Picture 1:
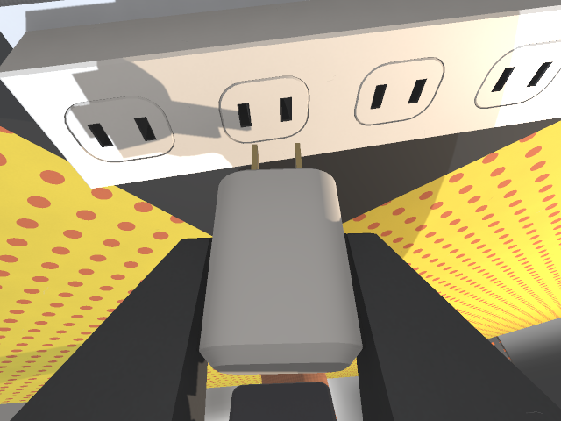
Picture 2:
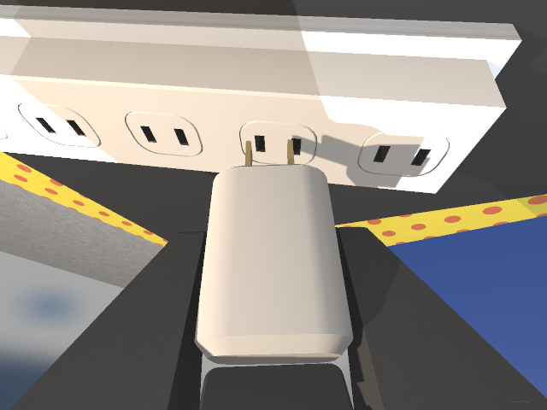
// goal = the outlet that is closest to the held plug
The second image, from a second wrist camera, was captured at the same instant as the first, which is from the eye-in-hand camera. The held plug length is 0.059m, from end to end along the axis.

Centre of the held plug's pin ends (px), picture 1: (276, 150)
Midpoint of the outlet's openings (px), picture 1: (265, 112)
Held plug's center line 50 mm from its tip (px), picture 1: (280, 319)
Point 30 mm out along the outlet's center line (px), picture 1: (284, 186)
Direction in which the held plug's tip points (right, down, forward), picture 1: [-0.02, -0.83, 0.56]
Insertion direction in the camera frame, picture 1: [-0.18, -0.79, 0.59]
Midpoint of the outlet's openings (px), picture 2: (277, 145)
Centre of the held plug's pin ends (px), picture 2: (269, 146)
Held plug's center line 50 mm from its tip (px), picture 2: (273, 311)
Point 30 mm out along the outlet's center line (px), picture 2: (264, 219)
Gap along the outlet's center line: 8 mm
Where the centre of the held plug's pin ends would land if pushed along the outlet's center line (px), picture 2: (273, 128)
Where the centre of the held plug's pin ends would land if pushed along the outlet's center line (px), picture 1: (271, 133)
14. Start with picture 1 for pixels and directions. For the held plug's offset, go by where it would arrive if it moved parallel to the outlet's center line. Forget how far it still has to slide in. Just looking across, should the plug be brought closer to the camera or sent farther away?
closer
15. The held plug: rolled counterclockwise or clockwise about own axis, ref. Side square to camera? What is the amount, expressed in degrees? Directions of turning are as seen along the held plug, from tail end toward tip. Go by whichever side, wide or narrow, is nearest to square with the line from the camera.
Counterclockwise, 1 deg
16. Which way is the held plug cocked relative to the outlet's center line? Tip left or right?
Right
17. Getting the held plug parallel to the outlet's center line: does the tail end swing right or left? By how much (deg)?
Right, 10 deg
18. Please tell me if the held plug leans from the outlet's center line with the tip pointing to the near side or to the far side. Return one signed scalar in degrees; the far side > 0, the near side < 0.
-1
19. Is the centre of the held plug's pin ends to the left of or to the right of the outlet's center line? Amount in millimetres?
0 mm
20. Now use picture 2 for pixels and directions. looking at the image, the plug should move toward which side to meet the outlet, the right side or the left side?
the right side
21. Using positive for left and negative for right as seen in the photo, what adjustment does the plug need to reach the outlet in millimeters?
-3 mm
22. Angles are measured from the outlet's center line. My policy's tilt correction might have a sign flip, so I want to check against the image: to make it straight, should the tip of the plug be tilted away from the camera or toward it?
The tip should be tilted toward the camera.
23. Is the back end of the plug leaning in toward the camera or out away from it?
toward
